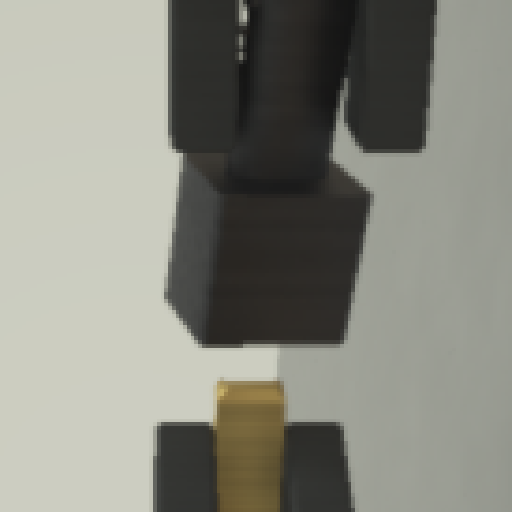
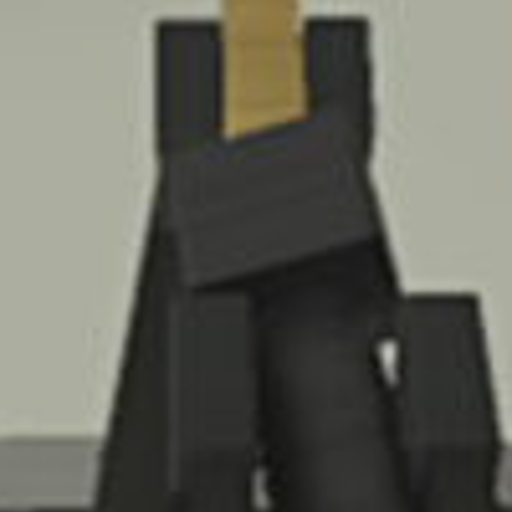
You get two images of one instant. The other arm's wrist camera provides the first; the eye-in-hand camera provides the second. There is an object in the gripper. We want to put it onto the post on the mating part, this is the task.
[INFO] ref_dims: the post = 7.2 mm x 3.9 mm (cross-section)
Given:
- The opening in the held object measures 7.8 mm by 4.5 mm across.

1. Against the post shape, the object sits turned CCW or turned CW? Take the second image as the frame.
CCW
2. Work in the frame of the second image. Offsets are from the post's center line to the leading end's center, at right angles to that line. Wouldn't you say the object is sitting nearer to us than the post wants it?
Yes
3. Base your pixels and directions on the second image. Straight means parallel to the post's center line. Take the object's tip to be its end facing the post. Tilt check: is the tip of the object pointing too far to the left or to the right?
left
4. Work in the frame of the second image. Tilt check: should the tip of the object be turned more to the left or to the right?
right
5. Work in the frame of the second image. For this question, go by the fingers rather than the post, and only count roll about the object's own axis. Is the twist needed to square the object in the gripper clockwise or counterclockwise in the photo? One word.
clockwise
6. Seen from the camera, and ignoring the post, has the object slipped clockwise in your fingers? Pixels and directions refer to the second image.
No
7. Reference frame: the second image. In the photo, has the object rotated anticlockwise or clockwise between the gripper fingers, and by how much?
It has rotated 16.1° anticlockwise between the fingers.
